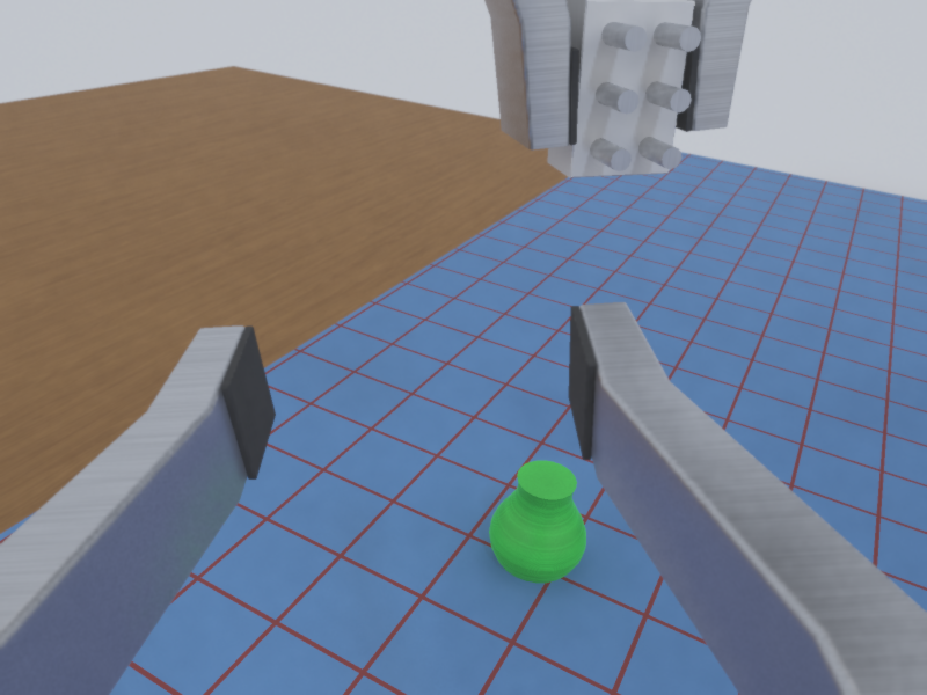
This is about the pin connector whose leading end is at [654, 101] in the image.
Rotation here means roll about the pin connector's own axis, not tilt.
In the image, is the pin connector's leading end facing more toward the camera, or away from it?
toward
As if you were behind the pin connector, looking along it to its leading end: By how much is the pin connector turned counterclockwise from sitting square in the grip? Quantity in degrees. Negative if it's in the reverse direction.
4
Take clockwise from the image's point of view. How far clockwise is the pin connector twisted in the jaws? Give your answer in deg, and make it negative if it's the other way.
4
